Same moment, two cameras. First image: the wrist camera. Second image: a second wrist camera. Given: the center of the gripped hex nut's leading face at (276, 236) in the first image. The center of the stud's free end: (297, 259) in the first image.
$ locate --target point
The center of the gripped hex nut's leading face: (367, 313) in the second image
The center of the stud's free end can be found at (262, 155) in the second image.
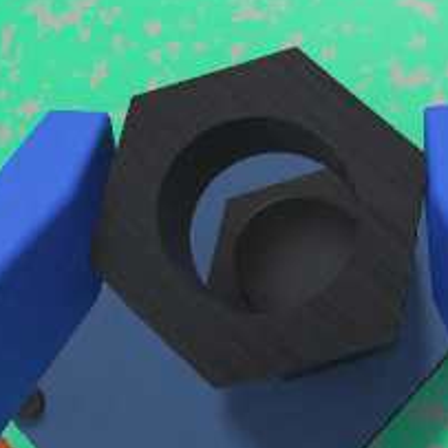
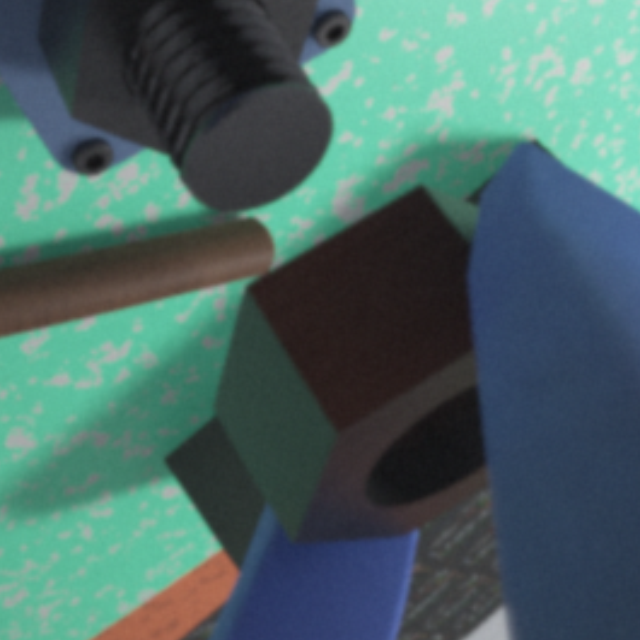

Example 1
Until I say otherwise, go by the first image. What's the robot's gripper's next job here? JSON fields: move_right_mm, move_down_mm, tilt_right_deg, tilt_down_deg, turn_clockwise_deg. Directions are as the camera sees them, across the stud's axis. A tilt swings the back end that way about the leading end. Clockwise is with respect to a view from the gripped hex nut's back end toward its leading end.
{"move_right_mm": 0.0, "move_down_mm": -0.2, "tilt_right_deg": 0, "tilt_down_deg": 0, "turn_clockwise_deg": 0}
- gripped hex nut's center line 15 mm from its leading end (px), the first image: (258, 216)
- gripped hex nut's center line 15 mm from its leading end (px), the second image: (447, 425)
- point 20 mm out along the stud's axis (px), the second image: (345, 280)
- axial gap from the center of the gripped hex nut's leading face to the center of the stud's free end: 24.7 mm
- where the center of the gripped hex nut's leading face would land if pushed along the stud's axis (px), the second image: (261, 154)
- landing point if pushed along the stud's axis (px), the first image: (297, 260)
